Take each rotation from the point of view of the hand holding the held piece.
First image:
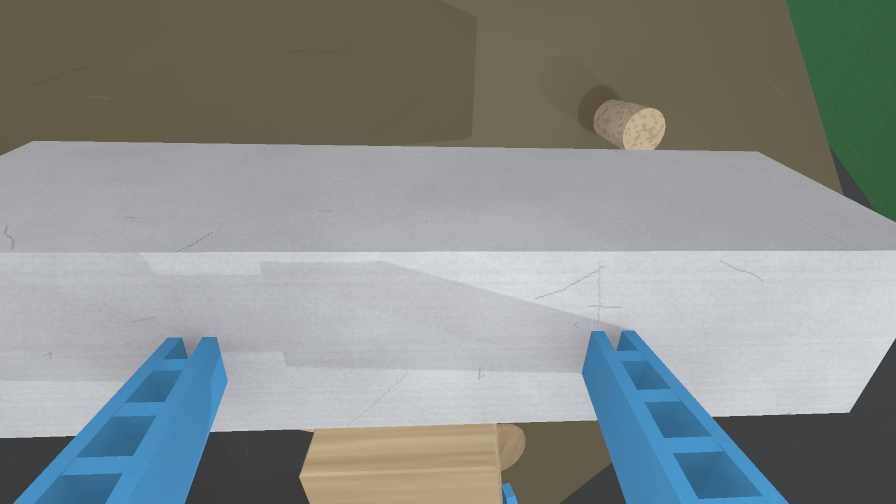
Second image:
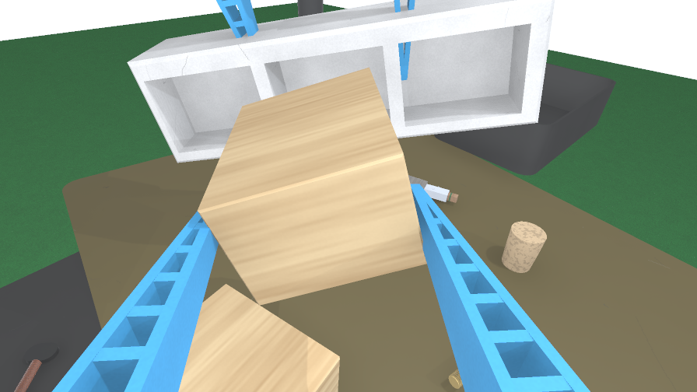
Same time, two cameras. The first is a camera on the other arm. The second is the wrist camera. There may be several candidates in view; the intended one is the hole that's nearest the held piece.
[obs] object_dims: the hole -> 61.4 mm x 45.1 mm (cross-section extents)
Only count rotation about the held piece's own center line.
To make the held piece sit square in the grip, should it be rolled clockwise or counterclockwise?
clockwise
